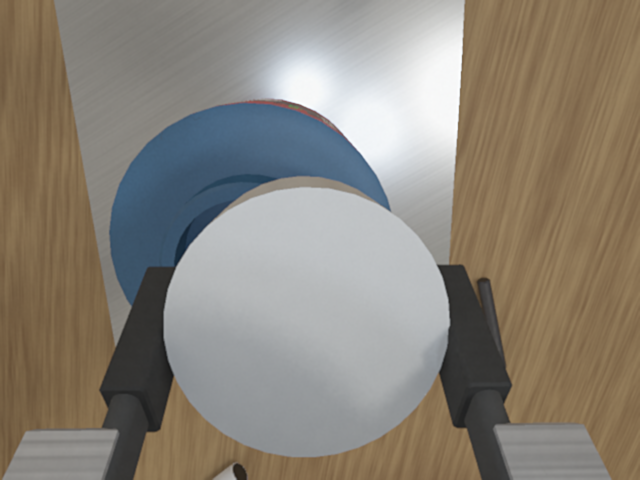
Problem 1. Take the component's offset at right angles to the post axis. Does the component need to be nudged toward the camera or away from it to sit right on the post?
Away from it
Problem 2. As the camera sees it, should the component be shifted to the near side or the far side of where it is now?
the far side
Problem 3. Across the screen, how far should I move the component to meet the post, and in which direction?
16.6 mm to the left
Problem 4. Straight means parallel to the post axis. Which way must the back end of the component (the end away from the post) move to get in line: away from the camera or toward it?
Away from the camera
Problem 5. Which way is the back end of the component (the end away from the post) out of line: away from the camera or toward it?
Toward it
